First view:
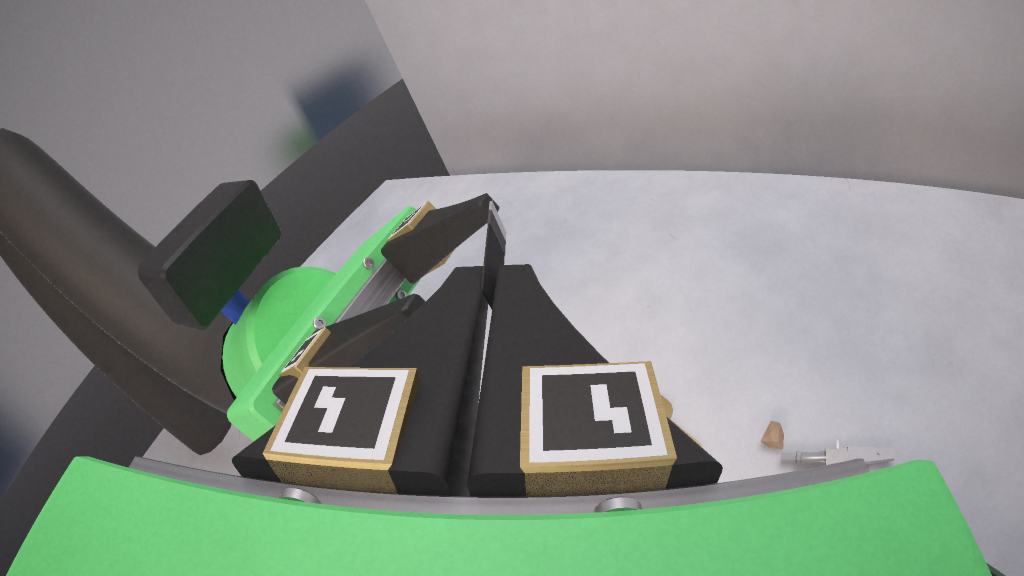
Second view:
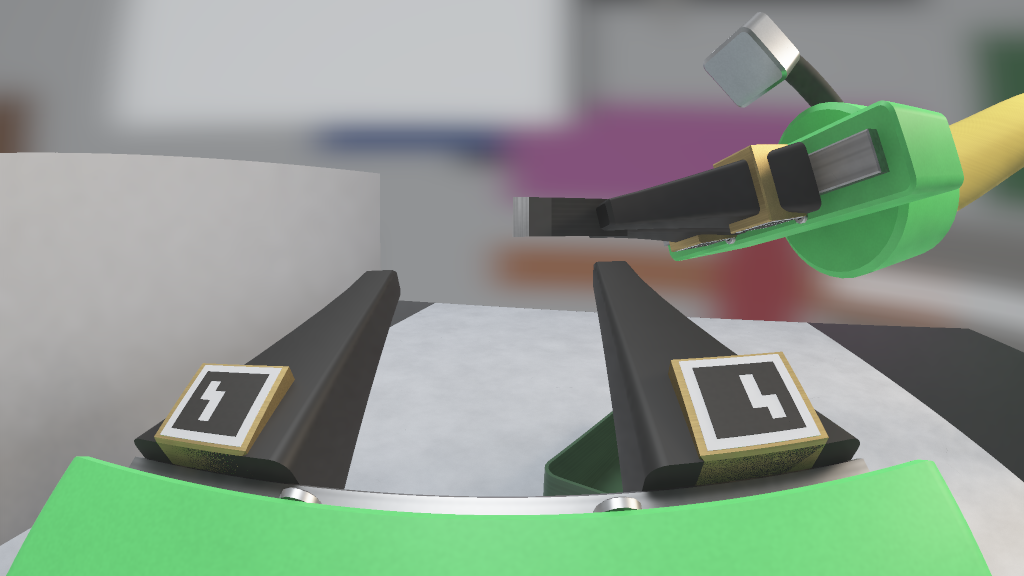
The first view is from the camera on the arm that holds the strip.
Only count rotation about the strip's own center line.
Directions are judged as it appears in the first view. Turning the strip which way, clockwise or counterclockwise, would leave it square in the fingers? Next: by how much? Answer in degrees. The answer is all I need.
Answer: Clockwise, 16 degrees
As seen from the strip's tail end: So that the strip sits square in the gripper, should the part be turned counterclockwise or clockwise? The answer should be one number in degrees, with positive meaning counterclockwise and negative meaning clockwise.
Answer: -16
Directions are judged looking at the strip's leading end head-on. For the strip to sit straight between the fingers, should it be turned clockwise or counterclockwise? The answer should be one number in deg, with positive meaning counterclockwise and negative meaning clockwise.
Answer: 16
